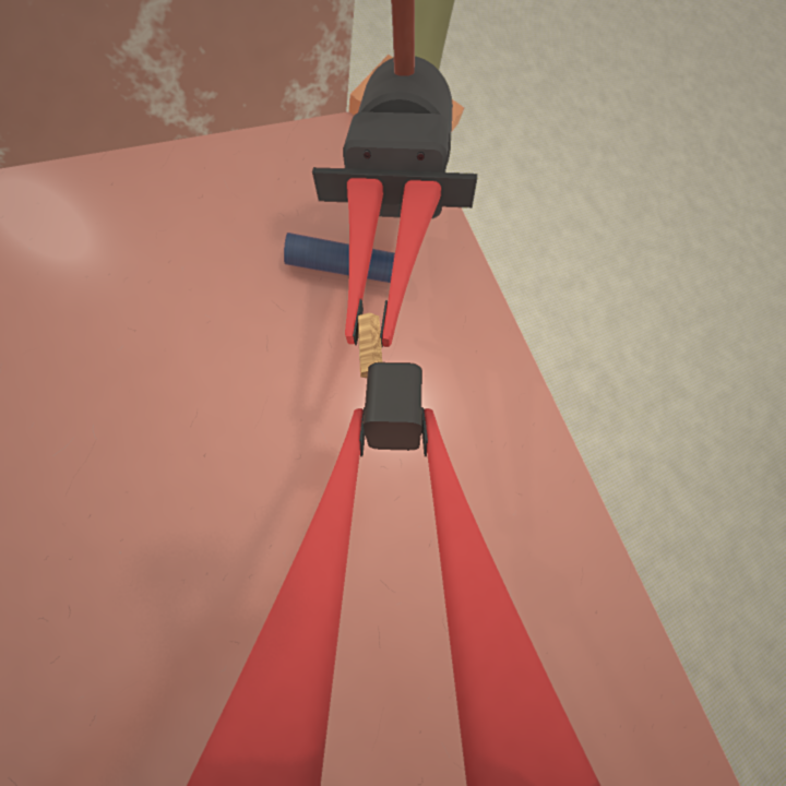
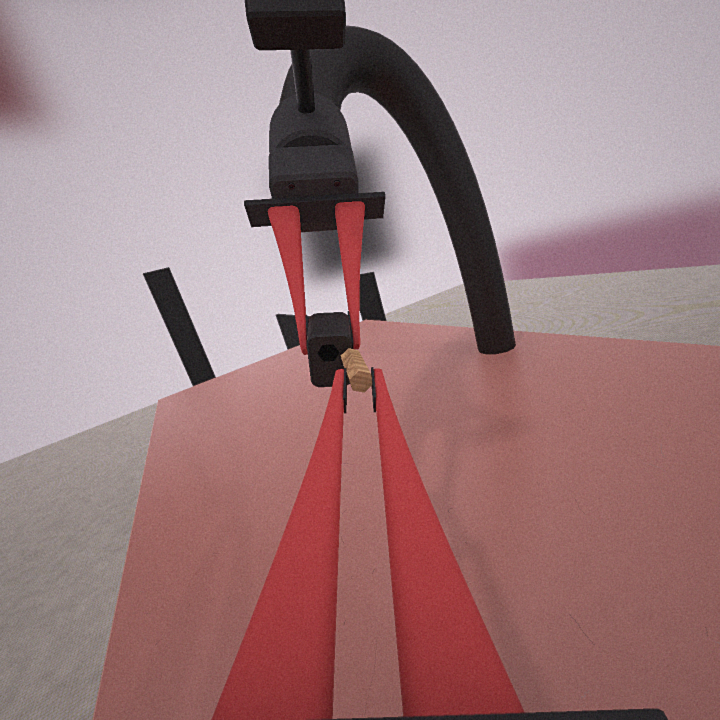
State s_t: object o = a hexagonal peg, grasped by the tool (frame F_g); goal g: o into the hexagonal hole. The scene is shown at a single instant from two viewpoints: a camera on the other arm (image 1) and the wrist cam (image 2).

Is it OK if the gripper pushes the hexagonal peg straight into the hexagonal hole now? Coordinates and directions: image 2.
No. Swing the hexagonal peg's tail end 6° left and 9° away from the camera, pivoting on its tip. Turn it 19° counterclockwise, as seen from its tail end. Move the hexagonal peg 12.6 mm left and 3.2 mm towards the camera. Then push it straight in.
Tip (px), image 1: [371, 374]
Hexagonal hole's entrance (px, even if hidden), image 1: [397, 374]
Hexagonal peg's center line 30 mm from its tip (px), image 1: [368, 320]
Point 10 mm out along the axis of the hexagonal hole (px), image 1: [397, 356]
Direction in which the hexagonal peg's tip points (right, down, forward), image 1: [0.08, 0.94, -0.34]
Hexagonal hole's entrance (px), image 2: [328, 353]
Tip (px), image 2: [351, 357]
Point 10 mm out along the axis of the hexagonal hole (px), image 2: [328, 362]
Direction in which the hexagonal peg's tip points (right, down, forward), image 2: [-0.19, -0.36, 0.91]
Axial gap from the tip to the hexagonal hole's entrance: 1.3 mm
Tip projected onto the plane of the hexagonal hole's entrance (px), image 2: [350, 356]
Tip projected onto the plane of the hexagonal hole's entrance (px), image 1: [371, 376]
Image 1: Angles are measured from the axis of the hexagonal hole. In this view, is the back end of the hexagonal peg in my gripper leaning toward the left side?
Yes
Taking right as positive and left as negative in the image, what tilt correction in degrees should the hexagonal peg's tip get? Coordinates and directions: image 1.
-7°
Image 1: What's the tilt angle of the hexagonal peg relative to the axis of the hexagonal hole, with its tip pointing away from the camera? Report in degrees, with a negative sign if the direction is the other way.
9
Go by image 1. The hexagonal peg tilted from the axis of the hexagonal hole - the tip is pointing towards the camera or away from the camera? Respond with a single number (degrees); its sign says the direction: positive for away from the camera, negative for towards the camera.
9
